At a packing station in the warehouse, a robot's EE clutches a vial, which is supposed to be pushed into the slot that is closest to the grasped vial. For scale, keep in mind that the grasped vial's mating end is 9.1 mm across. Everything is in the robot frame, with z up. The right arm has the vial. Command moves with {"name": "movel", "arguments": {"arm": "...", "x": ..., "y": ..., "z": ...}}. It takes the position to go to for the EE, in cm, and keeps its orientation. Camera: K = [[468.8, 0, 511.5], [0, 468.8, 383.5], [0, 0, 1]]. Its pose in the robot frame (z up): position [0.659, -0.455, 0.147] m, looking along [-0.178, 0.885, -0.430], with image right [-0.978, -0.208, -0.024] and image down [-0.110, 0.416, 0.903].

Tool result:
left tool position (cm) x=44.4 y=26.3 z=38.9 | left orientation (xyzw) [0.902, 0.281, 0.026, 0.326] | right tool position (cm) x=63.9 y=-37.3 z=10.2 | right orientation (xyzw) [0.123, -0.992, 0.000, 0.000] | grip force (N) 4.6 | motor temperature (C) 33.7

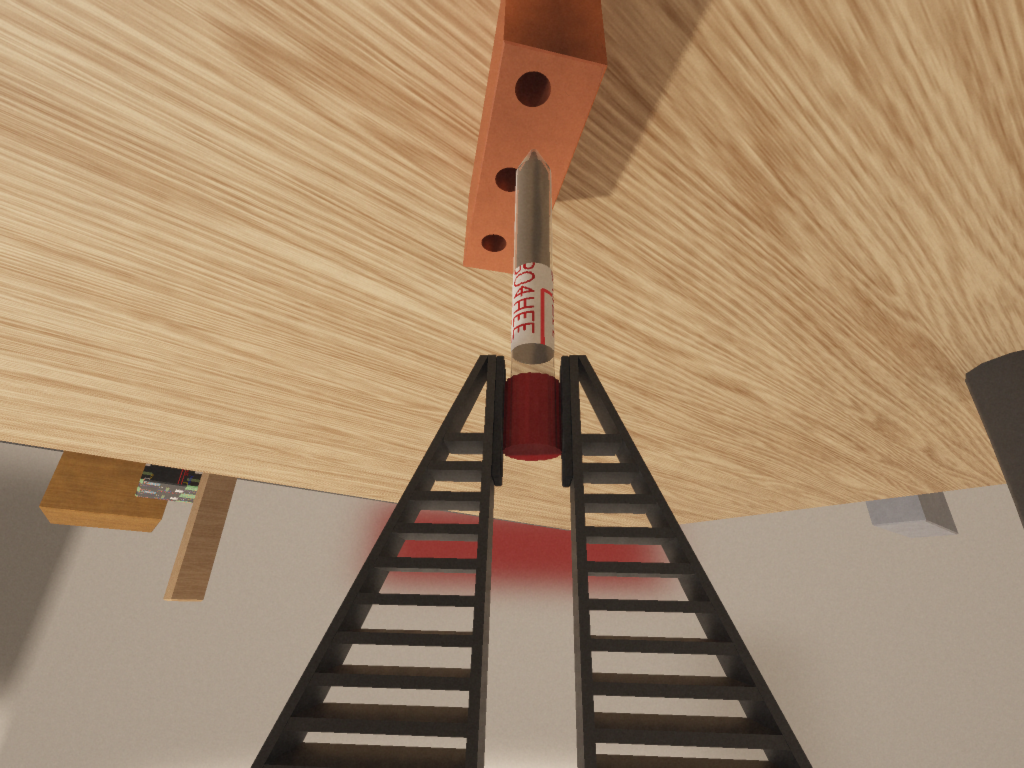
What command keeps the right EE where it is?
{"name": "movel", "arguments": {"arm": "right", "x": 63.9, "y": -37.3, "z": 10.2}}
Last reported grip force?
4.6 N
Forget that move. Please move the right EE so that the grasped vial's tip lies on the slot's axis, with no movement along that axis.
{"name": "movel", "arguments": {"arm": "right", "x": 63.9, "y": -37.3, "z": 10.2}}
